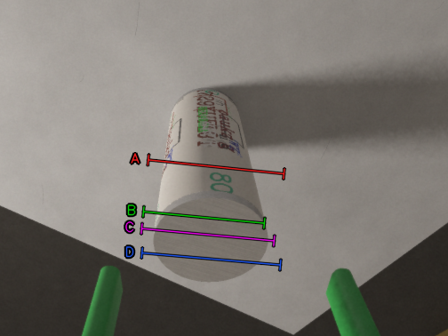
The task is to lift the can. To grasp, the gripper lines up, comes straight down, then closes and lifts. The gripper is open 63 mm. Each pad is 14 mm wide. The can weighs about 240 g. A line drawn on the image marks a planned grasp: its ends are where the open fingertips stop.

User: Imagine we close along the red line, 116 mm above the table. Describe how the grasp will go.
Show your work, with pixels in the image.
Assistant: Open fingertips: (148, 159) and (283, 173)
Way in: clear.
The fingers overlap it by 18 mm from their tips.
They meet a corner or a slope.
That's too steep for friction to hold.
Answer: It slips out as the fingers close.
